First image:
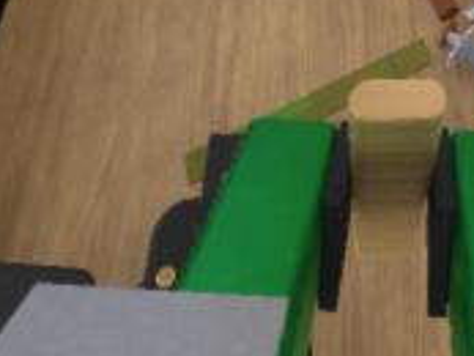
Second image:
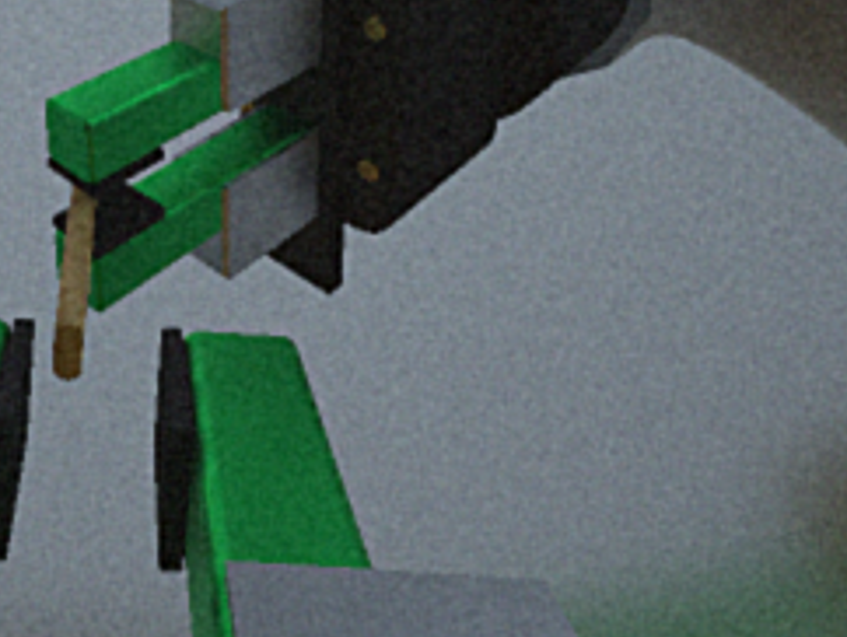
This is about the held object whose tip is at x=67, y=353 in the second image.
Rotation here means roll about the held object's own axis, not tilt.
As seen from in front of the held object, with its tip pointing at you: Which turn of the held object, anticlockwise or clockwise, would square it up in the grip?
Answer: anticlockwise
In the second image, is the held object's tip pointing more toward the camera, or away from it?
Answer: toward
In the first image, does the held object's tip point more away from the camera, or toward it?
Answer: away
